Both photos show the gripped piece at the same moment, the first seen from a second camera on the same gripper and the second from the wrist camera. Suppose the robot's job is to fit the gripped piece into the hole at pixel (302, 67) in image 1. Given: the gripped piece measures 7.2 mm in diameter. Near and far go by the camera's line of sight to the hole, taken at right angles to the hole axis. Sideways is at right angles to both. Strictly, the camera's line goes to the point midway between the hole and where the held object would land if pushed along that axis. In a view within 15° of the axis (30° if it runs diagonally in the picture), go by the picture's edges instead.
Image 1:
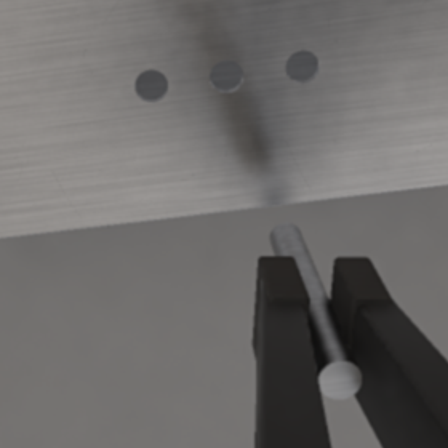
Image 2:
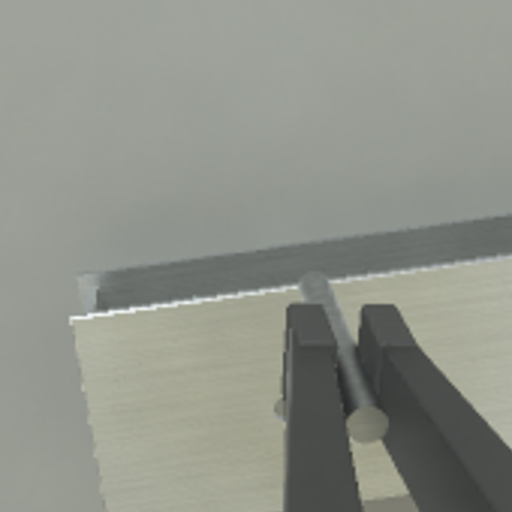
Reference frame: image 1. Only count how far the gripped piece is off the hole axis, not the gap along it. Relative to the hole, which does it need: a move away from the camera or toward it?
toward
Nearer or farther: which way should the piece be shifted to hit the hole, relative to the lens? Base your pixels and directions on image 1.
Nearer
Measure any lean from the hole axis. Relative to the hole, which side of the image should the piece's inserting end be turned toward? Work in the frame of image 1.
Right
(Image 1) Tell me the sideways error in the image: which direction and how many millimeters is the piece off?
Left, 16.9 mm
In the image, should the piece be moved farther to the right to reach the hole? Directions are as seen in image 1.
Yes
